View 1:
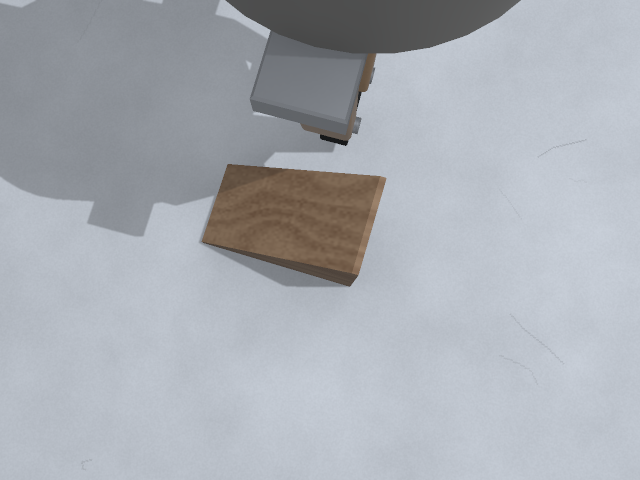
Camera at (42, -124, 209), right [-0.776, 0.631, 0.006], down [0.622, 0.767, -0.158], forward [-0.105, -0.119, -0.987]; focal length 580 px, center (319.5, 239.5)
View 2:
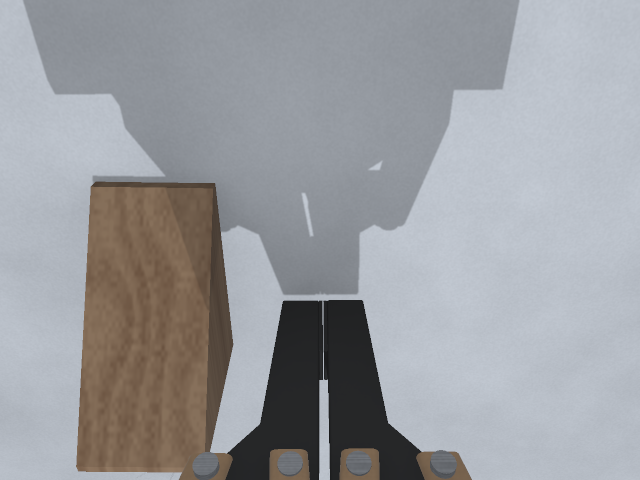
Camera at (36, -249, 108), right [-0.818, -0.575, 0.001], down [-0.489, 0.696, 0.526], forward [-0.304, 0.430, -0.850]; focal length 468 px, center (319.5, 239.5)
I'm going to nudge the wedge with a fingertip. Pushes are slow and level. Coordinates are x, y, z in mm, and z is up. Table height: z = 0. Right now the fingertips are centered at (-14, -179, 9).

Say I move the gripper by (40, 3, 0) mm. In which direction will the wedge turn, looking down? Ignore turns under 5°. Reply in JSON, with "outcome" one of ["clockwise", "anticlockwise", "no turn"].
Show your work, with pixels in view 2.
The push goes from (323, 314) to (187, 251).
In view 2, it goes mostly left.
The center of mass is at (161, 329). Projected to the push's height, it's at (167, 315).
The push's line passes above the center of mass.
Pushing left, above the center of mass, turns it counterclockwise.
Answer: {"outcome": "anticlockwise"}

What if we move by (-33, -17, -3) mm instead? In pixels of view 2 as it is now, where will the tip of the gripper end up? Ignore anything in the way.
(451, 321)

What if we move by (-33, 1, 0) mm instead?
(411, 365)
